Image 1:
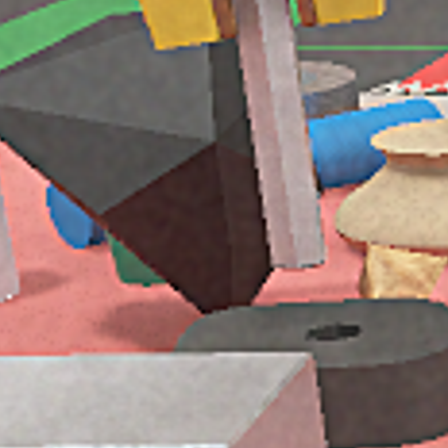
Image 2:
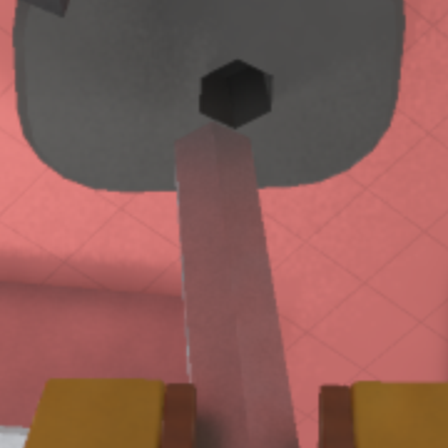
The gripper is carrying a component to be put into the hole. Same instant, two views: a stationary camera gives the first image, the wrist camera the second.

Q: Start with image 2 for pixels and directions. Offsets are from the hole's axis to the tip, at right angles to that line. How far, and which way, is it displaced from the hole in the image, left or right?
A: 3.6 mm left
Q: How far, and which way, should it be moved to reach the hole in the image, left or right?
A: 3.6 mm right
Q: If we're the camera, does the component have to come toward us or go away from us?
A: away from us
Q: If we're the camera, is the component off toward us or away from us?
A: toward us
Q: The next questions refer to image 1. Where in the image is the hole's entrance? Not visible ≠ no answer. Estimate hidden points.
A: (333, 332)
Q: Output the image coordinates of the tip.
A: (300, 263)
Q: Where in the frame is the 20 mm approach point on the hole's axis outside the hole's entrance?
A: (316, 211)
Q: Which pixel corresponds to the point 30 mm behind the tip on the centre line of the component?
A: (272, 75)
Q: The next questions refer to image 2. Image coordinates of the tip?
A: (212, 154)
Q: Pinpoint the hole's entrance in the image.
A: (236, 94)
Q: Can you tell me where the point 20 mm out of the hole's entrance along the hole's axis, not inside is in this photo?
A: (254, 205)
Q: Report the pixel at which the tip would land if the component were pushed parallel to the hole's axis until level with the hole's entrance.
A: (204, 93)
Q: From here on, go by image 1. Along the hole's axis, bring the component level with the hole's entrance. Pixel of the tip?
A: (310, 333)
